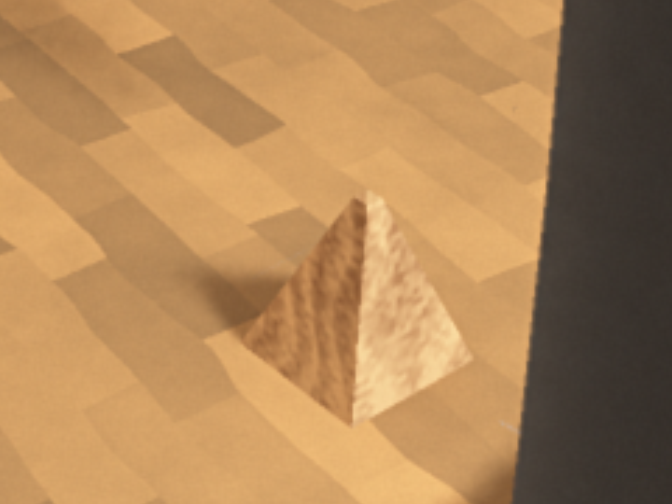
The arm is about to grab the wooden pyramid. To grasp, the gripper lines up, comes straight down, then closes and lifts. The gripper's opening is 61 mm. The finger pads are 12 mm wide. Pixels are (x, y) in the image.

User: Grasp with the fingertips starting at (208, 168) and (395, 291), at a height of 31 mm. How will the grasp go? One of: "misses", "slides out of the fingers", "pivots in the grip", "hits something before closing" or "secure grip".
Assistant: secure grip
